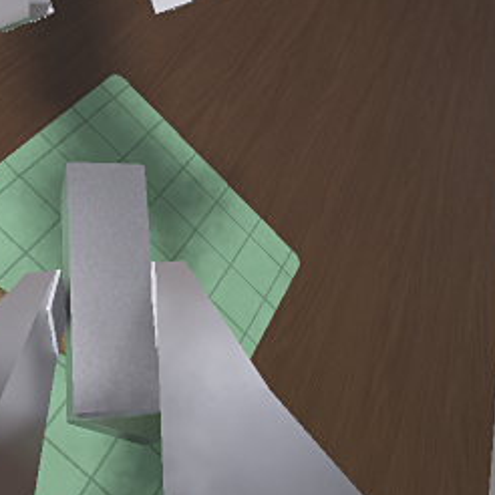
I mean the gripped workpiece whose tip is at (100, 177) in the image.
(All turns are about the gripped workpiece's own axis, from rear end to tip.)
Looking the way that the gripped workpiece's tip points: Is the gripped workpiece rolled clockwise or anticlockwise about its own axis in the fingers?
Clockwise
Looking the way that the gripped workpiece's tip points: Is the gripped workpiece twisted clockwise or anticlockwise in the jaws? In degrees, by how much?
15° clockwise
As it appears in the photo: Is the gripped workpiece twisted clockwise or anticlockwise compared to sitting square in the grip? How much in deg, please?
15° clockwise
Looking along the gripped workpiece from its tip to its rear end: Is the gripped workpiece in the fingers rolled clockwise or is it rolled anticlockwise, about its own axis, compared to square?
Anticlockwise
